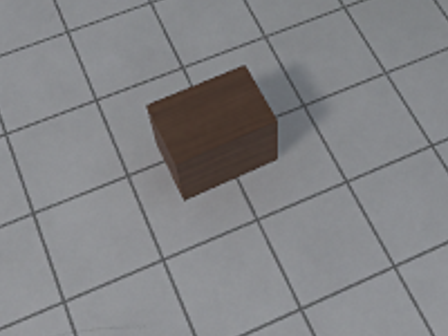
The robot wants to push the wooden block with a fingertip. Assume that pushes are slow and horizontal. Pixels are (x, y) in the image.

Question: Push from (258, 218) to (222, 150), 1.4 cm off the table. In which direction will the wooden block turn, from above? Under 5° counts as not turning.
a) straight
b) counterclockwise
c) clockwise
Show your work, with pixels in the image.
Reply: In the image, it goes mostly up.
The center of mass is at (214, 133).
The push's line passes through the center of mass.
Pushing up, through the center of mass, slides it with almost no turn.
Answer: a
